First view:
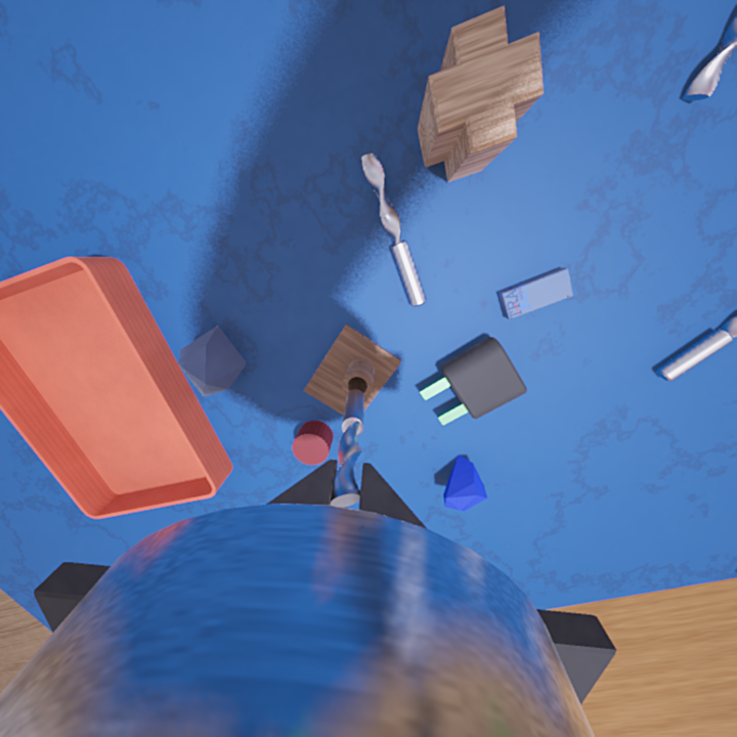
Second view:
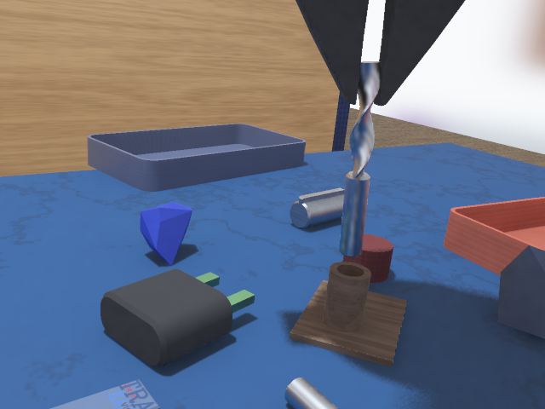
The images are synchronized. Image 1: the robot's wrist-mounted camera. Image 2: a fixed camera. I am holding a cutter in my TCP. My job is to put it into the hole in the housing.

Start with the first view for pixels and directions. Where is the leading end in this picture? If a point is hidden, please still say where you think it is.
(355, 396)
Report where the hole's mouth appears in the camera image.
(357, 386)
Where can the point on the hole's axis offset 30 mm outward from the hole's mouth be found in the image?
(350, 411)
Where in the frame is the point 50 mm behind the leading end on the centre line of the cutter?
(350, 446)
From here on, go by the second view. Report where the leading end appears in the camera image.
(350, 253)
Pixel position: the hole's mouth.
(350, 270)
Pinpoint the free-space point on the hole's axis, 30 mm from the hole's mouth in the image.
(360, 203)
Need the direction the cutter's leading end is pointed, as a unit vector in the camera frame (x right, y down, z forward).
[-0.04, 0.92, 0.38]
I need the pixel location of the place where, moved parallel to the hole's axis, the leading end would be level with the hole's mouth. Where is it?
(348, 266)
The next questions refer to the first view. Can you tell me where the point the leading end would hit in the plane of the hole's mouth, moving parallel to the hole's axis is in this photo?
(356, 391)
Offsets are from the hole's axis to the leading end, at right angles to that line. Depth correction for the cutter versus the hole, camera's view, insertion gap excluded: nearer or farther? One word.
nearer
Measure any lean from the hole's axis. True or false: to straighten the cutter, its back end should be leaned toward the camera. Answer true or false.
false
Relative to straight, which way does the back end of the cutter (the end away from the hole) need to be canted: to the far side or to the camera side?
Far side
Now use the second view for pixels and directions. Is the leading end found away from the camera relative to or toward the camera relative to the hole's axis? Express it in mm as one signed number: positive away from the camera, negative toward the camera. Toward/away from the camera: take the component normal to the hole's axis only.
+3
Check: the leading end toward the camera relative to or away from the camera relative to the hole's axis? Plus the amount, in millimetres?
Away, 3 mm
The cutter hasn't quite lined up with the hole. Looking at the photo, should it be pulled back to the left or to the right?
It should be pulled back to the right.
